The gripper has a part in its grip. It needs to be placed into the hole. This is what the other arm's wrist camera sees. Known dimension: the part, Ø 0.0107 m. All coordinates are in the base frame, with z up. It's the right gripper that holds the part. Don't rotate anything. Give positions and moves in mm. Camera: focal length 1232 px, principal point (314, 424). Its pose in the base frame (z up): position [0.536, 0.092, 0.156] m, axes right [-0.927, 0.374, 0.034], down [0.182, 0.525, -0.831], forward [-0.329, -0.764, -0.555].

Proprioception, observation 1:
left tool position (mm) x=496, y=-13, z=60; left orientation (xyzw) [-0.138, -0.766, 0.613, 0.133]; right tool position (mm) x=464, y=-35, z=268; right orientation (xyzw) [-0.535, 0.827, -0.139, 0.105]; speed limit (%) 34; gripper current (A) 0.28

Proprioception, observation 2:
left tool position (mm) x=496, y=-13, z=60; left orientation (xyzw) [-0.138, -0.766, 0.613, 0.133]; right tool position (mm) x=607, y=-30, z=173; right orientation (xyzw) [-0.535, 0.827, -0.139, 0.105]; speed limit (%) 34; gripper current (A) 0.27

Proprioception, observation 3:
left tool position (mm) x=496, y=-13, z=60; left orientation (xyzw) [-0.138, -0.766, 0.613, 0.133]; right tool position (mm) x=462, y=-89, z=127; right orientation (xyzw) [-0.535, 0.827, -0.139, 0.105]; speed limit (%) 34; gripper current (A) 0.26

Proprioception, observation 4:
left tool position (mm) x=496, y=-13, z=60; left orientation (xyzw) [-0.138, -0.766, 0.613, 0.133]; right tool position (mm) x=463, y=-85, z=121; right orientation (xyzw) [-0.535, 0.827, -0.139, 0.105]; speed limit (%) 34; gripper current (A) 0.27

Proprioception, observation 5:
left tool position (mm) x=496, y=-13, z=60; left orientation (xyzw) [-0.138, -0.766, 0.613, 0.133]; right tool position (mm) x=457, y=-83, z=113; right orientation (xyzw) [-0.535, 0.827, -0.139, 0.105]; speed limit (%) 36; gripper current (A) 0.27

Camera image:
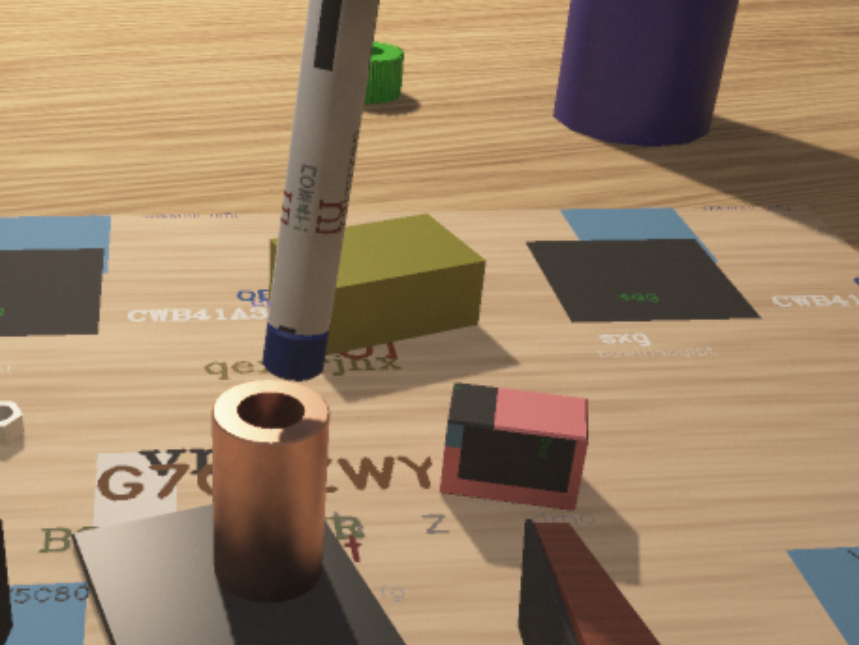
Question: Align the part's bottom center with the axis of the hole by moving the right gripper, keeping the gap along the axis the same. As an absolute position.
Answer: x=461, y=-82, z=113
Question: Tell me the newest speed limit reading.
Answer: 36%
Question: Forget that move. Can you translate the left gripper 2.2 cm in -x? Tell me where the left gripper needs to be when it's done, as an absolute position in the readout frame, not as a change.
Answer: x=474, y=-13, z=60
